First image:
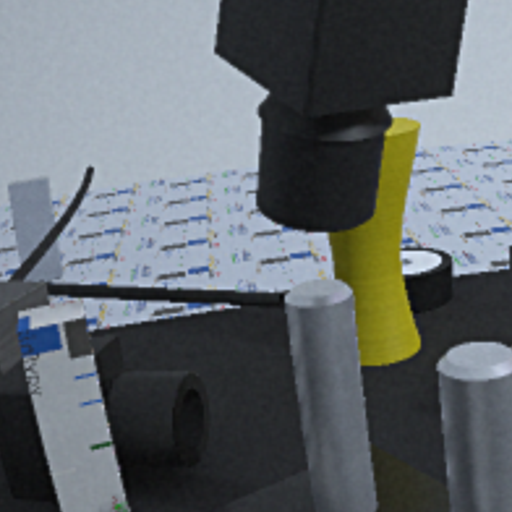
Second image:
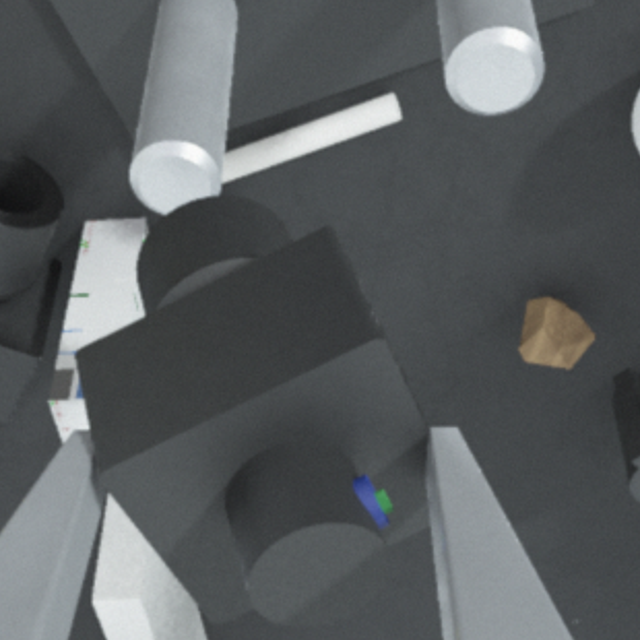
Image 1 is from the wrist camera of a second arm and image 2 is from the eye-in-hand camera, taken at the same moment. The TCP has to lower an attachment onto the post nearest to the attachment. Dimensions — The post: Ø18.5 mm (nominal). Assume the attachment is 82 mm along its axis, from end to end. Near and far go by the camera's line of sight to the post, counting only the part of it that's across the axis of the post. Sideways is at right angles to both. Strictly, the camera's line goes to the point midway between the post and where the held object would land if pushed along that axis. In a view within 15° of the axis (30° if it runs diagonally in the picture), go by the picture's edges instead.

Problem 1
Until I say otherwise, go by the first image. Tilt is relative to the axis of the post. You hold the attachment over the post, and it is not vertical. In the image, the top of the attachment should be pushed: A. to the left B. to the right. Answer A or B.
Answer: A
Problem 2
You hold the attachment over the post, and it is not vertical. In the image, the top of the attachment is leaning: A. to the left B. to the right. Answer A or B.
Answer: B
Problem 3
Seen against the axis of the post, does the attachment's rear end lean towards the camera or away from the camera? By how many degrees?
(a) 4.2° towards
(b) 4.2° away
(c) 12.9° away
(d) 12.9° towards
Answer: d
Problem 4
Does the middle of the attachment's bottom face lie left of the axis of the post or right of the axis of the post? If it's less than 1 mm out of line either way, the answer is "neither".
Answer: Right
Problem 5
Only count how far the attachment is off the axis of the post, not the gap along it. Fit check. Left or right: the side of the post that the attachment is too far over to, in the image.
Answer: Right
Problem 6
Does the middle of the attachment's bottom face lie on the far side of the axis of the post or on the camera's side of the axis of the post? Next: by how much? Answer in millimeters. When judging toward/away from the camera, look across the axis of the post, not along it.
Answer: 9.7 mm to the camera's side
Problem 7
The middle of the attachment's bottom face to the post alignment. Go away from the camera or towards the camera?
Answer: Away
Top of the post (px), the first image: x=318, y=287
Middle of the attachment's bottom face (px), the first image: x=315, y=204
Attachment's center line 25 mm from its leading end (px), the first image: x=325, y=110
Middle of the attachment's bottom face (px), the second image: x=216, y=266
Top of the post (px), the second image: x=174, y=185
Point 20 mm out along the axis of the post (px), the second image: x=166, y=249
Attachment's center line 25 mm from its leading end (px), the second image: x=241, y=342
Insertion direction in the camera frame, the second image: [0.00, -0.75, 0.66]
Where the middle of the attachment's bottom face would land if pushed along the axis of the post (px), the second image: x=223, y=186
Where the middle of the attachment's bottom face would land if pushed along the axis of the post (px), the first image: x=324, y=299
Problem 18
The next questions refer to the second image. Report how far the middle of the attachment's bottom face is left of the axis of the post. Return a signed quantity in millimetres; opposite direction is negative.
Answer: -9.7
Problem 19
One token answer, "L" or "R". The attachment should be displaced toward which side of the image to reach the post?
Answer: L
